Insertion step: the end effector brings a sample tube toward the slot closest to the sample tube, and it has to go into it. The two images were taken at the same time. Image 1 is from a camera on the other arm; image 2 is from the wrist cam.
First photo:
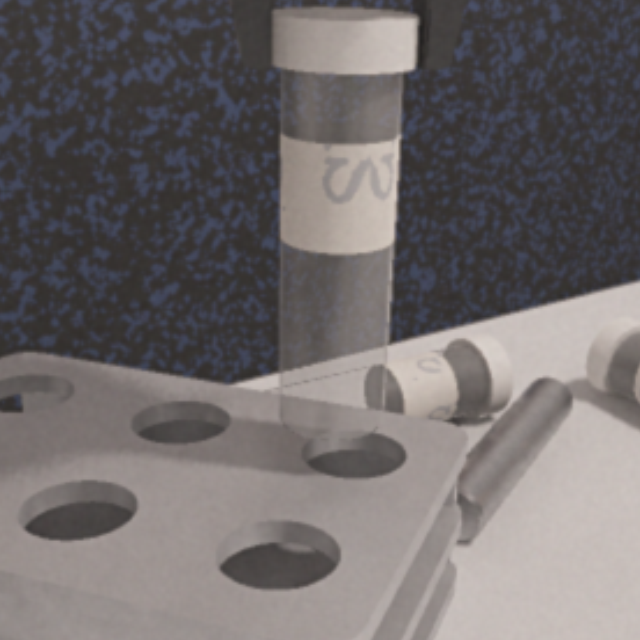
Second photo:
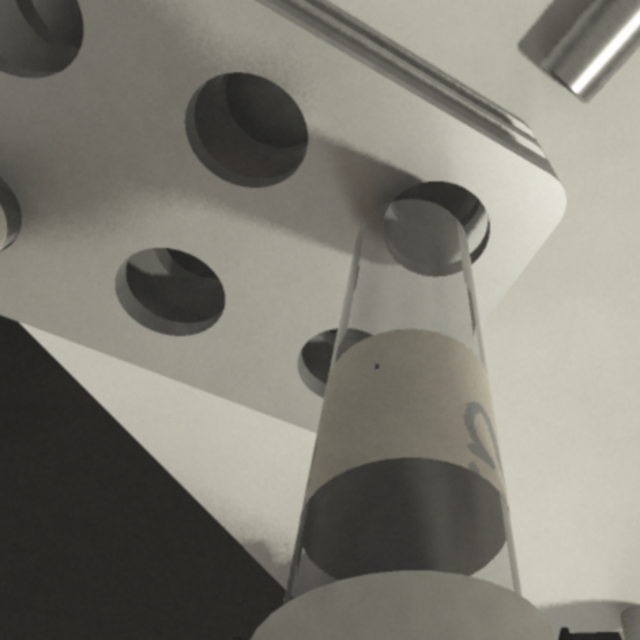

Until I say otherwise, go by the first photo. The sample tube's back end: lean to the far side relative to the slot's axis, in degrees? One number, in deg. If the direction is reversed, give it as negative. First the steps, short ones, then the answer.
If it were straight, the sample tube would be seen about 64° from end-on
It's seen about 63° from end-on
Its back end leans 64 - 63 = 1° to the near side, so its tip points to the far side
Answer: -1
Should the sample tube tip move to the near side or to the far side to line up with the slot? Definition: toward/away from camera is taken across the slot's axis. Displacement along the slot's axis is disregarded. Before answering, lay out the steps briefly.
The first photo: tip at [331, 418], slot at [353, 453]
The second photo: tip at [412, 248], slot at [436, 230]
Let g be the gap along the axis, d the offset away from the first photo's camera, and s the offset to the right in the first photo
s ≈ -6.4 mm
In the first photo it looks 9.1 mm out along the axis: 0.89 g + 0.46 d + 0.01 s = 9.1
In the second photo it looks 4.1 mm out along the axis: 0.46 g - 0.86 d + 0.21 s = 4.1
Solving: g = 10.6 mm, d = -0.6 mm
Answer: far side
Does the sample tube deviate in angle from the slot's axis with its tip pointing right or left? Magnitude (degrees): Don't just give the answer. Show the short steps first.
Tip at [331, 418]
50 mm back along its center line: [336, 238]
If it were straight, that would be at [334, 237]
The difference has a component of 2.3 px right
At about 4.03 px/mm, that's 2.3 / 4.03 = 0.6 mm
Its back end leans asin(0.6 / 50) = 1° that way, so its tip points left
Answer: left, 1°
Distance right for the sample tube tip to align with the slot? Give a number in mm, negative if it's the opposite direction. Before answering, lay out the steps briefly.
Tip at [331, 418], slot at [353, 453]
Gap along the axis ≈ 10.6 mm
Pushed straight in, it lands at [330, 453]
Its miss has a component of 23.2 px left
Scale that way ≈ 3.65 px/mm
Offset = 23.2 / 3.65 = 6.4 mm
Answer: 6.4
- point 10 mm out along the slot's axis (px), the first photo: [354, 420]
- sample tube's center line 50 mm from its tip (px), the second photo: [409, 391]
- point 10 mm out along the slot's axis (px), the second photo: [437, 248]
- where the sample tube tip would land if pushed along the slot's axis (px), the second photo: [412, 228]
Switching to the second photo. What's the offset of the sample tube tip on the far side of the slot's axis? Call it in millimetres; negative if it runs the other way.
-0.6
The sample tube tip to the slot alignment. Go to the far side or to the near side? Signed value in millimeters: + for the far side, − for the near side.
0.6
